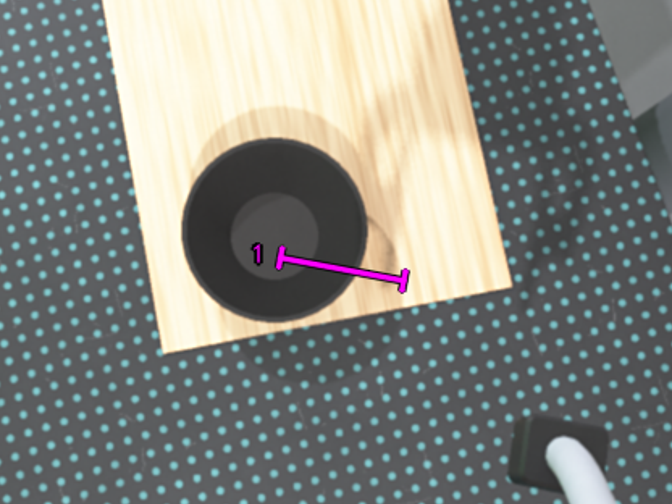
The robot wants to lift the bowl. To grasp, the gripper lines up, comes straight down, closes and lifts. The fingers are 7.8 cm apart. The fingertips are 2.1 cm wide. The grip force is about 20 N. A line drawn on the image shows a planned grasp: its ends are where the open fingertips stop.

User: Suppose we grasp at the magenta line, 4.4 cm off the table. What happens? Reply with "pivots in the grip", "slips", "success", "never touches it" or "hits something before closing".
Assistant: never touches it
